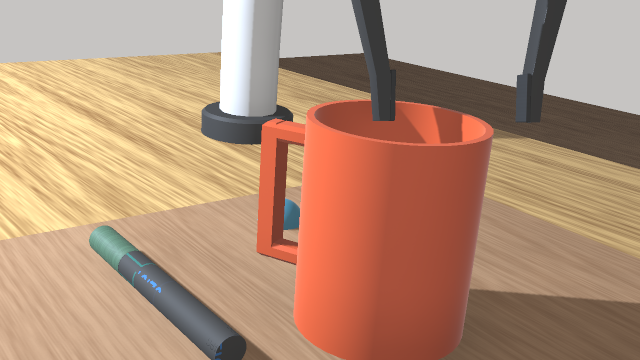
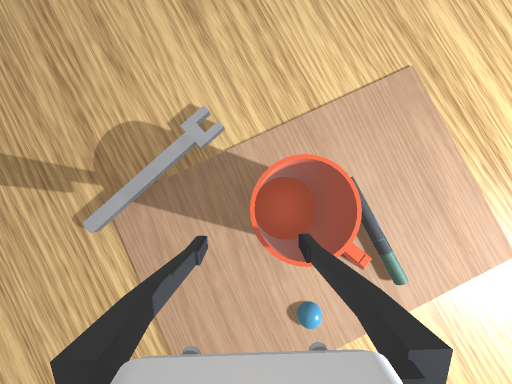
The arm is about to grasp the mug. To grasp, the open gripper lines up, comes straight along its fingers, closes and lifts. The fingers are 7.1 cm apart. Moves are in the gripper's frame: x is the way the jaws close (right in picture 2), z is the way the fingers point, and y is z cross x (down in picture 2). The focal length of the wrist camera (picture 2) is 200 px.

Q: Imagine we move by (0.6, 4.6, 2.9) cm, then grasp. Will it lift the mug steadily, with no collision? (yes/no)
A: no

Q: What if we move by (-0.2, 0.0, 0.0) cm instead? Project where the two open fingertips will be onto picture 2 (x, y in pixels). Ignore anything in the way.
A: (205, 242) and (295, 240)

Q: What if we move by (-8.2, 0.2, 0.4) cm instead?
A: (105, 244) and (194, 242)

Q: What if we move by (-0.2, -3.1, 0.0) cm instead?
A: (202, 203) and (297, 201)
